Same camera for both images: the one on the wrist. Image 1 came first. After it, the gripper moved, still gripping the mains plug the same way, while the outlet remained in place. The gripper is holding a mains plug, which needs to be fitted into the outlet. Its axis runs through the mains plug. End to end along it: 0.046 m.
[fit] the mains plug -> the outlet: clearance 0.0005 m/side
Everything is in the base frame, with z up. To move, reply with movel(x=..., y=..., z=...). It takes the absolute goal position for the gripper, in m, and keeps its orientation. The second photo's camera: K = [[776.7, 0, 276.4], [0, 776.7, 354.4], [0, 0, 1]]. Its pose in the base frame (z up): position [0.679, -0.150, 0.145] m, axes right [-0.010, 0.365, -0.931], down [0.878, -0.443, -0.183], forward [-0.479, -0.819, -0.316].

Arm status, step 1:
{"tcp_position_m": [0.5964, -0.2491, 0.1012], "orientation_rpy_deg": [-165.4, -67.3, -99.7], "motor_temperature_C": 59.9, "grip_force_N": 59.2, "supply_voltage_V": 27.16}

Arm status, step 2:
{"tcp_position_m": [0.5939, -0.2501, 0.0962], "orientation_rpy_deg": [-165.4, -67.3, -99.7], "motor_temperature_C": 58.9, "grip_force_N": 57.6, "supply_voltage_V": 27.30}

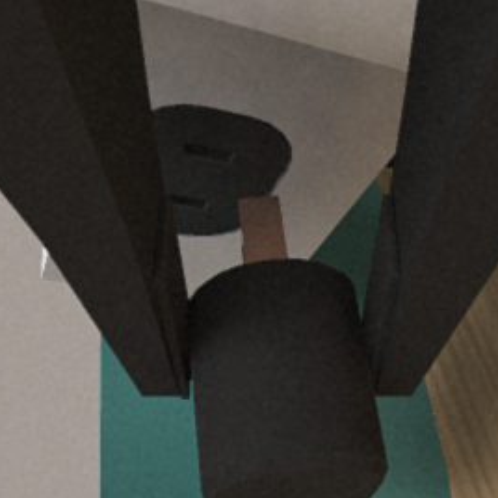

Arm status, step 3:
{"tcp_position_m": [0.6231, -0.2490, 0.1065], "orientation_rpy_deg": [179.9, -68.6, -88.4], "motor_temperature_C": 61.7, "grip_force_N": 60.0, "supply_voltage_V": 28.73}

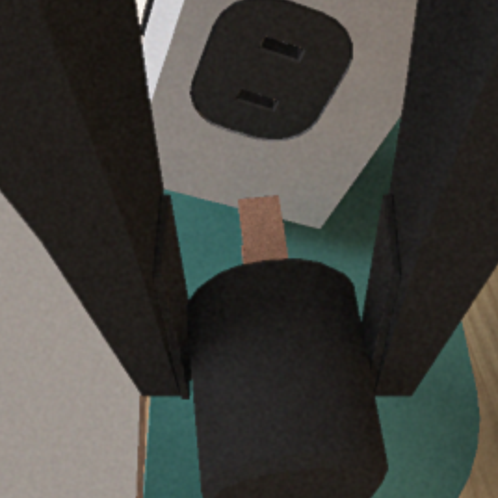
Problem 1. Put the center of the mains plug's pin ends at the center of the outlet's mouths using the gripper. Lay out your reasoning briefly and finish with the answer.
Now at [0.6231, -0.2490, 0.1065]
Move by [-0.0343, -0.0003, -0.0014]
x: 0.6231 - 0.0343 = 0.5888
y: -0.2490 - 0.0003 = -0.2493
z: 0.1065 - 0.0014 = 0.1051
So: movel(x=0.5888, y=-0.2493, z=0.1051)
